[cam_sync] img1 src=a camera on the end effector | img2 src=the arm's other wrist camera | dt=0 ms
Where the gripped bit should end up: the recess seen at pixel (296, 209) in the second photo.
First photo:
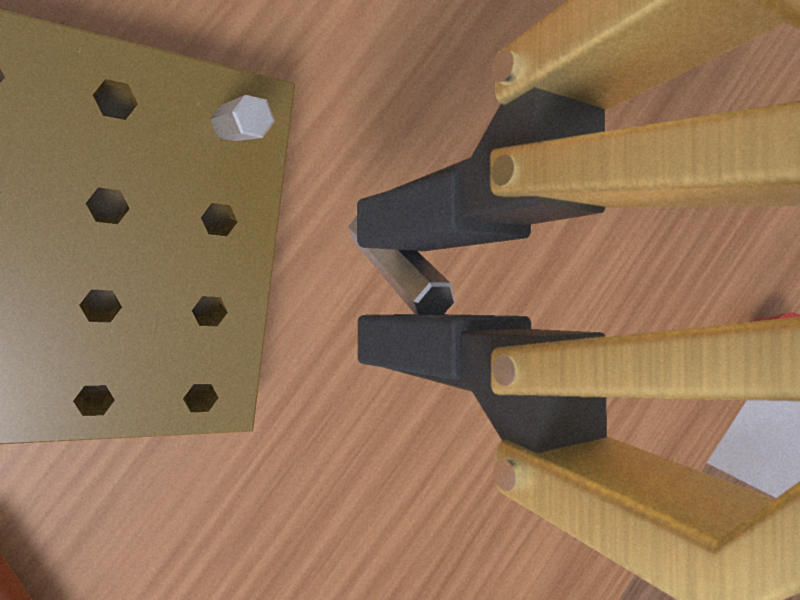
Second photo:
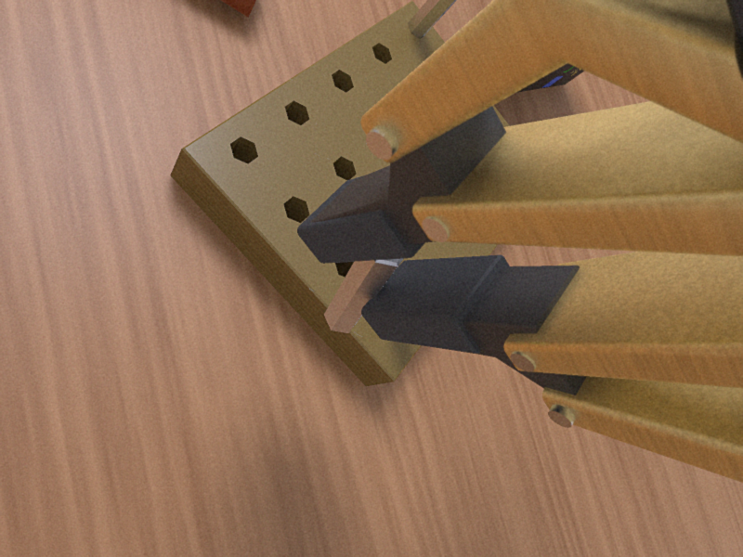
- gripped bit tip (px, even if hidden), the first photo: (365, 226)
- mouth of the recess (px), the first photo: (210, 311)
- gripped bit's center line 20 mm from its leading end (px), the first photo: (395, 259)
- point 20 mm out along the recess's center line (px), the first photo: (222, 329)
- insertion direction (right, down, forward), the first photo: [-0.45, -0.22, 0.86]
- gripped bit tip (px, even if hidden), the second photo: (340, 318)
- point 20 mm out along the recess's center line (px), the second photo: (320, 186)
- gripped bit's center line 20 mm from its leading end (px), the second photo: (360, 287)
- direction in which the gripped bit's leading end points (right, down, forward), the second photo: [-0.30, 0.44, 0.85]
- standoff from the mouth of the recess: 29.3 mm
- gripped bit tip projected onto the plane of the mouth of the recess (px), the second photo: (300, 335)
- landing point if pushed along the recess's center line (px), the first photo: (326, 216)
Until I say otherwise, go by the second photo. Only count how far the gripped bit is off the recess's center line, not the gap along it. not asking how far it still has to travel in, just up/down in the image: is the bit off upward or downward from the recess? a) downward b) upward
a
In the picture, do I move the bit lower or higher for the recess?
Move it higher in the picture.
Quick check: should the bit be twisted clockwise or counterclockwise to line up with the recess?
clockwise
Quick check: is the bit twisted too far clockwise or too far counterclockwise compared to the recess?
counterclockwise
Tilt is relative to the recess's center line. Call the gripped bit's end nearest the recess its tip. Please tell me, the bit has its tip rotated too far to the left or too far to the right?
Too far to the right.
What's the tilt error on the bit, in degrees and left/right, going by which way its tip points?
12.0° right
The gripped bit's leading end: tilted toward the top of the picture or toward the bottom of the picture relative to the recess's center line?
down
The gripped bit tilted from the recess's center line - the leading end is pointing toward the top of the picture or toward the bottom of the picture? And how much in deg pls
down, 10.1°
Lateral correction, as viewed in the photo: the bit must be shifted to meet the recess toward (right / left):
Left
